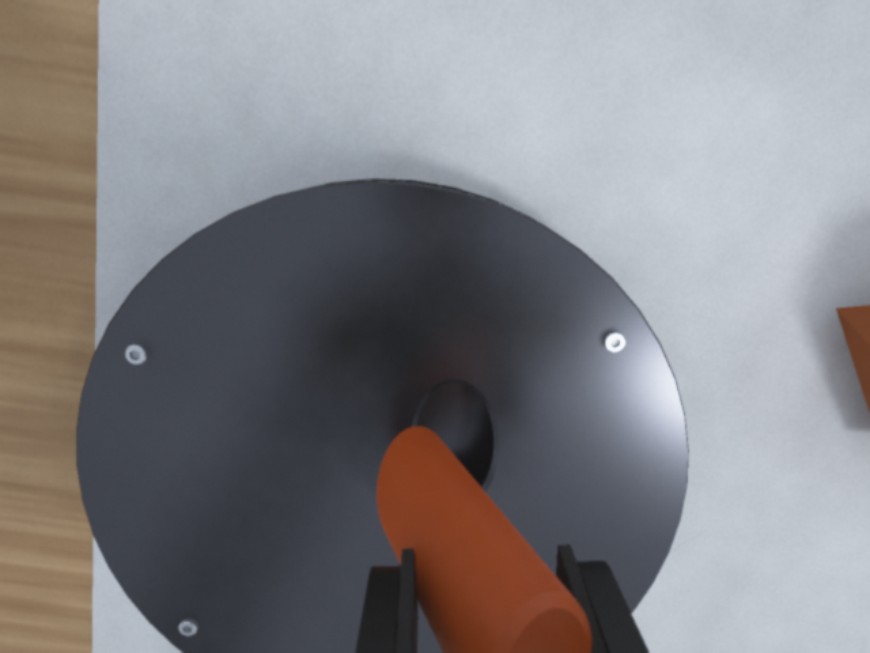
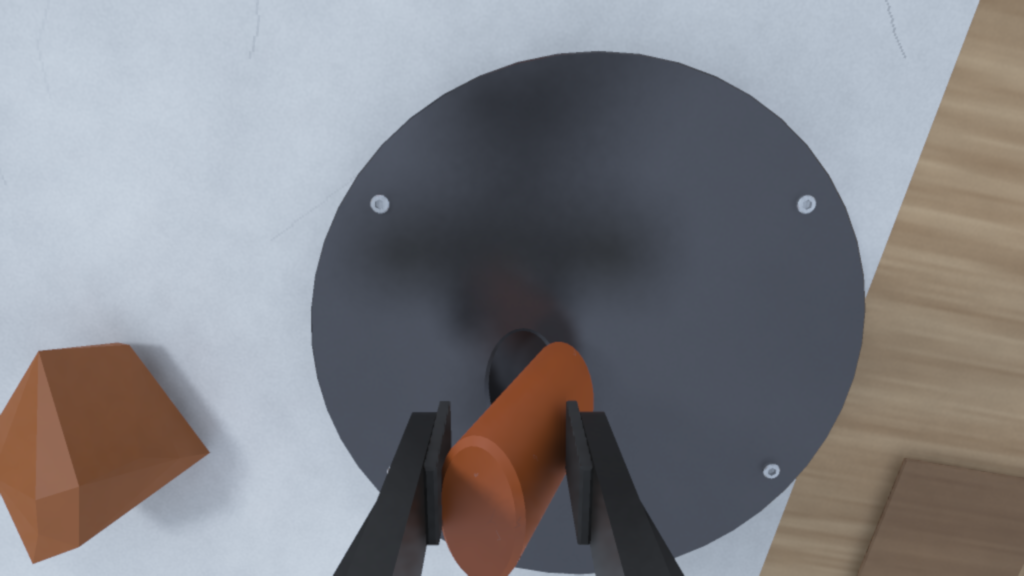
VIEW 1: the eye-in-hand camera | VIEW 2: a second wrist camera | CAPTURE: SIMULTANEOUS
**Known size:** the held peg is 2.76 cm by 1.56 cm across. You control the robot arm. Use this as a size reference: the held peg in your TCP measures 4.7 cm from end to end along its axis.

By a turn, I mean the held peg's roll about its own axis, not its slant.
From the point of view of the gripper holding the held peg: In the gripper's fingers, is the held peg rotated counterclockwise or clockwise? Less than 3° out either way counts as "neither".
neither
